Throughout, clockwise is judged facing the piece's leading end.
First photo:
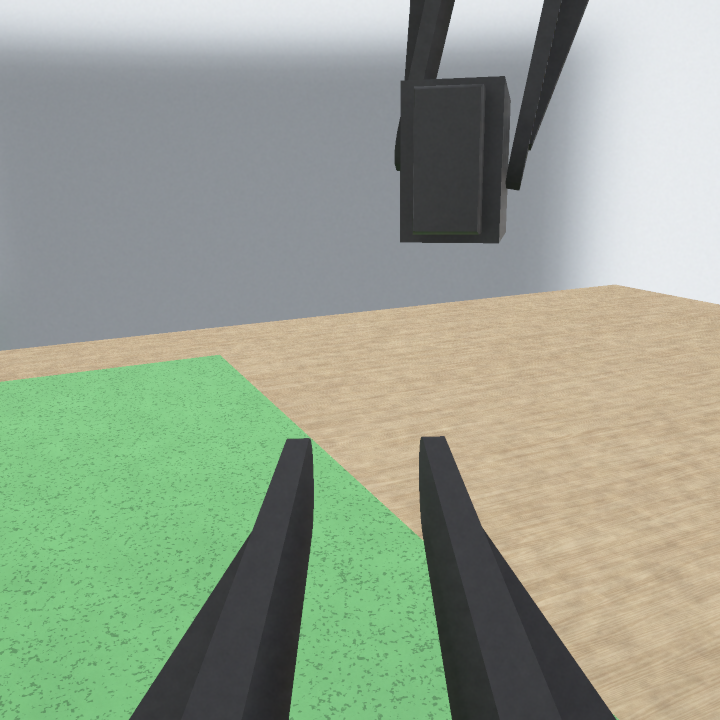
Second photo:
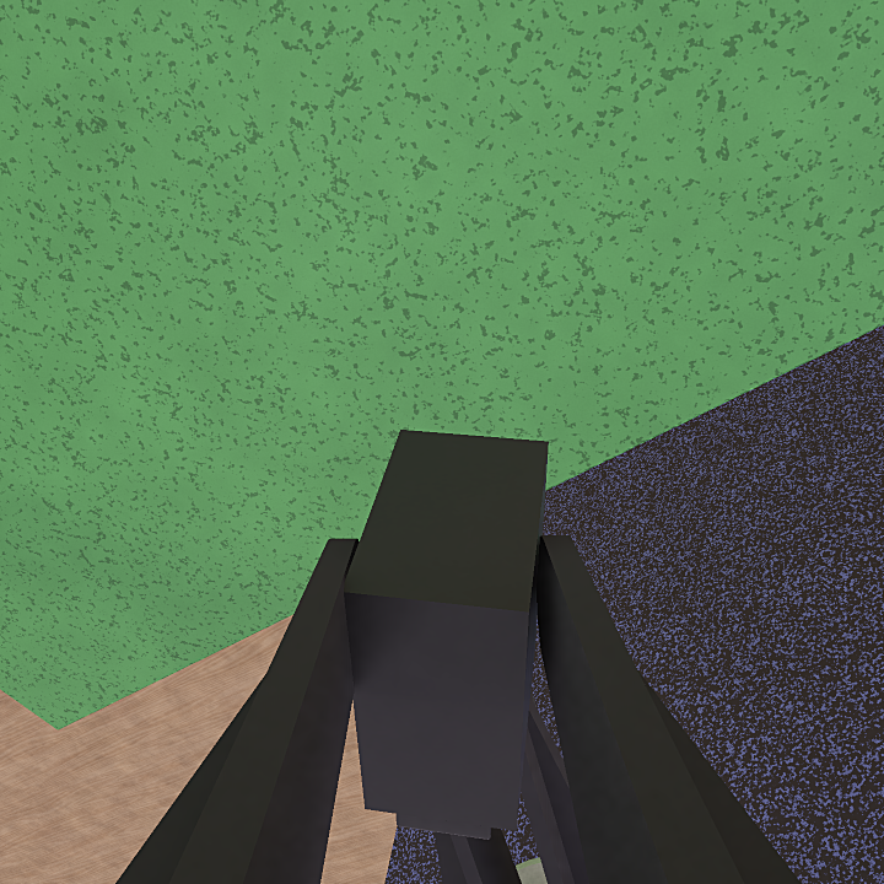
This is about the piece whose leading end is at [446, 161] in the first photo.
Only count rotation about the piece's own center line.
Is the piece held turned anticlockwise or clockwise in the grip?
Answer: anticlockwise
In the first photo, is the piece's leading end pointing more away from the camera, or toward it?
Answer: toward
